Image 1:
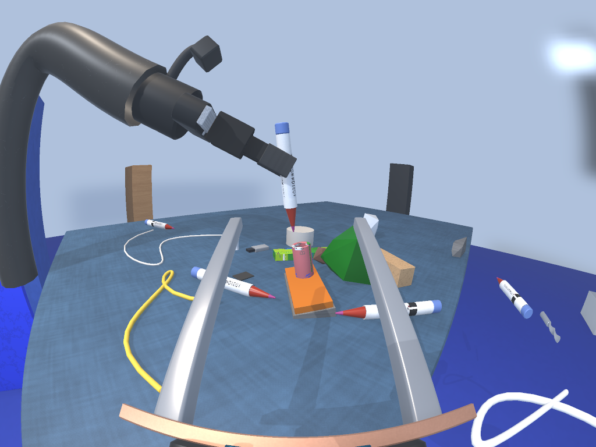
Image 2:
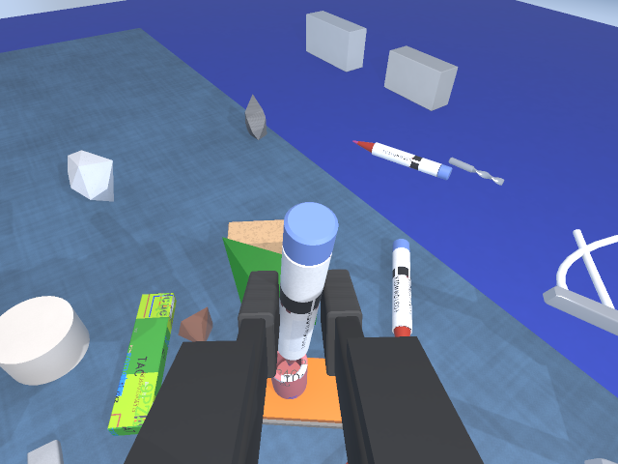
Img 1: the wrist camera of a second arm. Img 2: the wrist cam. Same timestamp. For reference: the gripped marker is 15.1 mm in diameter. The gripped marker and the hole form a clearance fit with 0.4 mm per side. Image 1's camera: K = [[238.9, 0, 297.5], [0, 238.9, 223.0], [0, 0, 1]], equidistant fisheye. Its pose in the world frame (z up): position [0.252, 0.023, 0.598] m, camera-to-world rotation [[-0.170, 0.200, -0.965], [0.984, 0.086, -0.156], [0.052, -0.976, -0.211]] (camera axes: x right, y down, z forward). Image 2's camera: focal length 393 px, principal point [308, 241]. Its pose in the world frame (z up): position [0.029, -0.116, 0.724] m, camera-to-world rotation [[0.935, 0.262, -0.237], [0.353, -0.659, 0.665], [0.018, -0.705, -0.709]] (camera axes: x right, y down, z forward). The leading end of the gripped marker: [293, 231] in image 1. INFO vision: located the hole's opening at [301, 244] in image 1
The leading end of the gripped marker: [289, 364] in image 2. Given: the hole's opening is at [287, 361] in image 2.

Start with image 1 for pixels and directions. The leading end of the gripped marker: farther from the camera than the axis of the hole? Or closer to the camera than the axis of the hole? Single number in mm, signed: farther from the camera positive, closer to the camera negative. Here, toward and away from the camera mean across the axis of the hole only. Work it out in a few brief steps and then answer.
Image 1: leading end at [293, 231], hole at [301, 244]
Image 2: leading end at [289, 364], hole at [287, 361]
Let g be the gap along the axis, d the offset away from image 1's camera, and s the offset to the right in image 1
s ≈ -7.0 mm
In image 1 it looks 15.8 mm out along the axis: 0.95 g + 0.32 d = 15.8
In image 2 it looks 0.9 mm across the axis (right is positive): -0.96 d + 0.28 s = 0.9
Solving: g = 17.6 mm, d = -3.0 mm
=> -3.0

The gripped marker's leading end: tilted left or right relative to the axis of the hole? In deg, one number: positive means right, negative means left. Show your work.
Leading end at [293, 231]
50 mm back along its center line: [288, 189]
If it were straight, that would be at [288, 189]
The difference has a component of 0.6 px right
At about 0.9 px/mm, that's 0.6 / 0.9 = 0.7 mm
Its back end leans asin(0.7 / 50) = 1° that way, so its leading end points left
=> -1

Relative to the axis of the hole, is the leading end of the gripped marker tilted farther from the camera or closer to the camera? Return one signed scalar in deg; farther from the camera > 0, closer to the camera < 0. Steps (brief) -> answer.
If it were straight, the gripped marker would be seen about 75° from end-on
It's seen about 70° from end-on
Its back end leans 75 - 70 = 5° closer to the camera, so its leading end points farther from the camera
=> 5
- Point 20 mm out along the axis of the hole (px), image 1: [299, 228]
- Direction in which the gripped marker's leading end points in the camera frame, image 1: [0.10, 0.95, 0.31]
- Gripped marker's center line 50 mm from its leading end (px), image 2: [295, 327]
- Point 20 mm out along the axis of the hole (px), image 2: [286, 349]
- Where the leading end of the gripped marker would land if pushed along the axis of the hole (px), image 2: [290, 374]
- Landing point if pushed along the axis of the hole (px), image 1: [295, 246]

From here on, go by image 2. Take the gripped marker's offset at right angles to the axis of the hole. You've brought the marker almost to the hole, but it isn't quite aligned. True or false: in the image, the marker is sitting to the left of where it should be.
False

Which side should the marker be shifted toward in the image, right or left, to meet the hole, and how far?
Left, 0.9 mm
